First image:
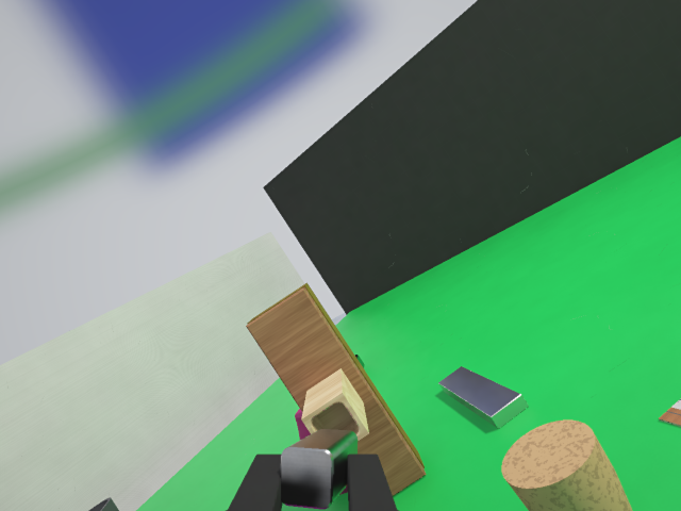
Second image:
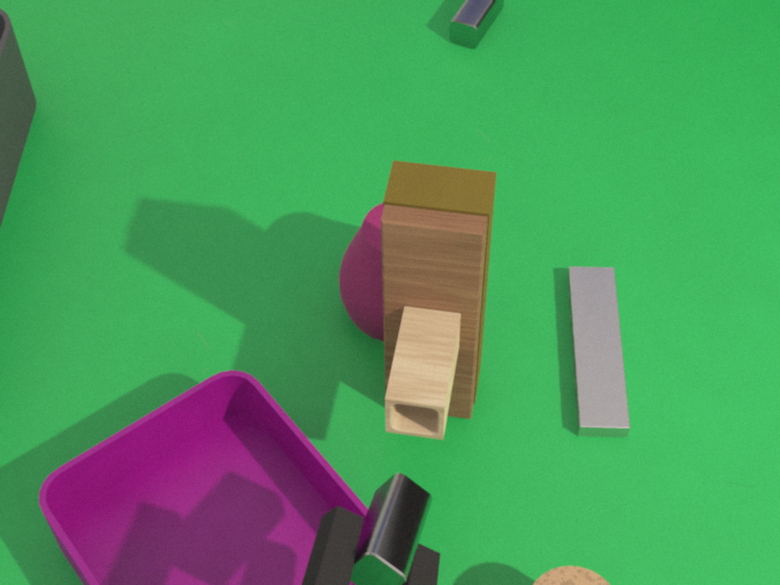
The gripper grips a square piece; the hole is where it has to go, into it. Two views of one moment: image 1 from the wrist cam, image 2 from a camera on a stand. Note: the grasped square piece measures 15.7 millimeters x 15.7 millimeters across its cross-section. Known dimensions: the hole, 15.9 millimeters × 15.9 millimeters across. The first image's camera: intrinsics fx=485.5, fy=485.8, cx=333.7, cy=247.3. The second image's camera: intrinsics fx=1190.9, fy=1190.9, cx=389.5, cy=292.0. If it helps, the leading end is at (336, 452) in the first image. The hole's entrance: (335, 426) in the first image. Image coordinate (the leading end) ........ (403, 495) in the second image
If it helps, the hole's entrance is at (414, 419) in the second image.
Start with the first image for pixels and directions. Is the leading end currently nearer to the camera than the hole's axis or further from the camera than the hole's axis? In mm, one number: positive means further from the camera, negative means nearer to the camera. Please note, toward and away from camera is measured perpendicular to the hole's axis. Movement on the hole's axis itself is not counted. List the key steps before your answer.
The first image: leading end at (336, 452), hole at (335, 426)
The second image: leading end at (403, 495), hole at (414, 419)
Let g be the gap along the axis, d the offset away from the first image's camera, and s the offset to the right in the first image
s ≈ 0.3 mm
In the first image it looks 8.7 mm out along the axis: 0.35 g + 0.94 d = 8.7
In the second image it looks 24.9 mm out along the axis: 0.84 g + 0.48 d + 0.25 s = 24.9
Solving: g = 30.8 mm, d = -2.2 mm
So: -2.2
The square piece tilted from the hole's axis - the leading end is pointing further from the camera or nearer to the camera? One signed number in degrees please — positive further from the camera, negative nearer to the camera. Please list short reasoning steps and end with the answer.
Leading end at (336, 452)
30 mm back along its center line: (313, 472)
If it were straight, that would be at (336, 495)
The difference has a component of 21.5 px nearer to the camera
At about 3.38 px/mm, that's 21.5 / 3.38 = 6.4 mm
Its tail end leans asin(6.4 / 30) = 12° that way, so its leading end points further from the camera
So: 12
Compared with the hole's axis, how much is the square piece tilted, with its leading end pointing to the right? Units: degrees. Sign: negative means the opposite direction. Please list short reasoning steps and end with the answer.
Leading end at (336, 452)
30 mm back along its center line: (313, 472)
If it were straight, that would be at (336, 495)
The difference has a component of 23.5 px to the left
At about 3.38 px/mm, that's 23.5 / 3.38 = 7.0 mm
Its tail end leans asin(7.0 / 30) = 13° that way, so its leading end points to the right
So: 13
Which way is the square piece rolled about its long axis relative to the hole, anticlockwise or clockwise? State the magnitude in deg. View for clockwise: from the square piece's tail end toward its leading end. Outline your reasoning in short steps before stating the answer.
Across its leading end, its midline runs from (335, 474) to (336, 431)
Matched to the hole, that would run from (346, 472) to (325, 433)
So it's rolled about 33° clockwise
So: Clockwise, 33 degrees
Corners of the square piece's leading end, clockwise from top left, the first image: (317, 429), (356, 432), (356, 476), (315, 473)
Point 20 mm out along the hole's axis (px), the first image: (335, 446)
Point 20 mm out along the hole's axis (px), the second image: (405, 469)
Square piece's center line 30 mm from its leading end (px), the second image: (380, 559)
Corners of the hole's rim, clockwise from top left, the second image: (391, 403), (437, 410), (436, 435), (392, 429)
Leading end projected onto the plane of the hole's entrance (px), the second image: (418, 417)
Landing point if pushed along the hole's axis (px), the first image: (335, 421)
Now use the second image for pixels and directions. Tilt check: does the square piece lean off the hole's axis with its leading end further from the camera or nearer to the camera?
Further
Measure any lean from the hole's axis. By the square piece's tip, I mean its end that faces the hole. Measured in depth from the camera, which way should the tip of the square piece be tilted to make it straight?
Toward the camera
